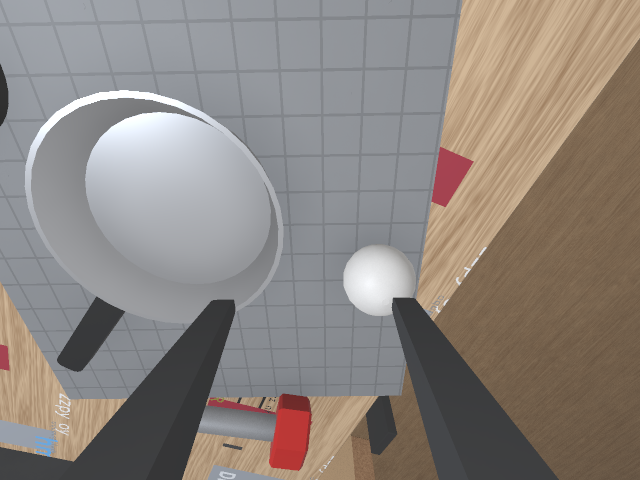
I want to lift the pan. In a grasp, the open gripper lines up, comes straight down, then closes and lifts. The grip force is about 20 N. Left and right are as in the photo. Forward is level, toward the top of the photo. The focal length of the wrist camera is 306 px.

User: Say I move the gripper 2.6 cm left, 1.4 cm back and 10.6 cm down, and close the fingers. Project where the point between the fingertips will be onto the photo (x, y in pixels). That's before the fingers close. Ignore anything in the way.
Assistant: (280, 224)

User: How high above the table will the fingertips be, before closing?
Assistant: 2.2 cm

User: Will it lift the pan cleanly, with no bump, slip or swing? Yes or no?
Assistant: No

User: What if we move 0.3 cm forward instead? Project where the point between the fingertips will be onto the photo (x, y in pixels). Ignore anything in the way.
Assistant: (313, 296)

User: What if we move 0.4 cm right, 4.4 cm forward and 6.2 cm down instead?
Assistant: (322, 156)
